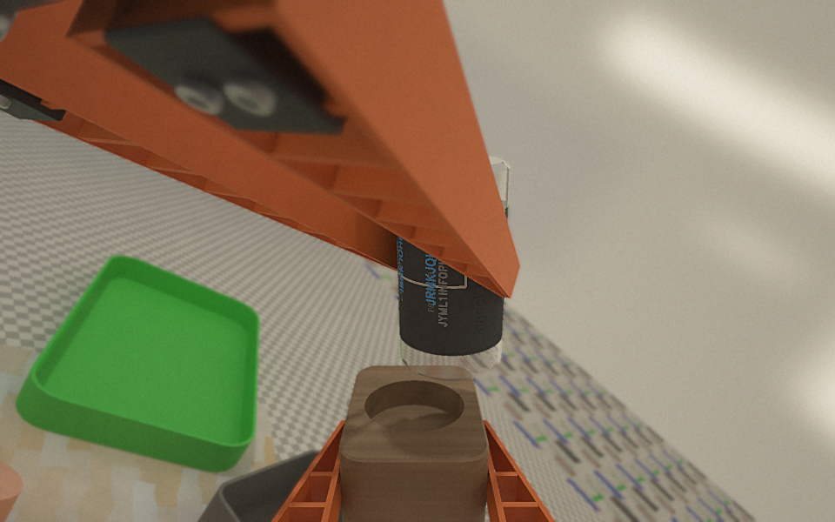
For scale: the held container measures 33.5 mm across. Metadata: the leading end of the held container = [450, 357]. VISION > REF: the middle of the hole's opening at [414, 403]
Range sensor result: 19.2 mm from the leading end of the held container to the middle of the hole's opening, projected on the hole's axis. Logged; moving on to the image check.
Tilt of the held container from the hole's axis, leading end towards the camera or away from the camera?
Away
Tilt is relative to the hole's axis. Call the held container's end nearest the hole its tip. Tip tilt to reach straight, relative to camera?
4° toward the camera.
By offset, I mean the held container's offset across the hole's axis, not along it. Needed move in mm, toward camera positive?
-3.2 mm
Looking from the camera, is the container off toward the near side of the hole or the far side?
Near side
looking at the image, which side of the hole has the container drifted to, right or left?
right
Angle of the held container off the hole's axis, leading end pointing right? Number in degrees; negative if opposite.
1
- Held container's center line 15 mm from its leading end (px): [450, 316]
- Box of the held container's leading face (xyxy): [406, 337, 495, 381]
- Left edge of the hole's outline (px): [365, 402]
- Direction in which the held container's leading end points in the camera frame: [0.01, 0.95, 0.32]
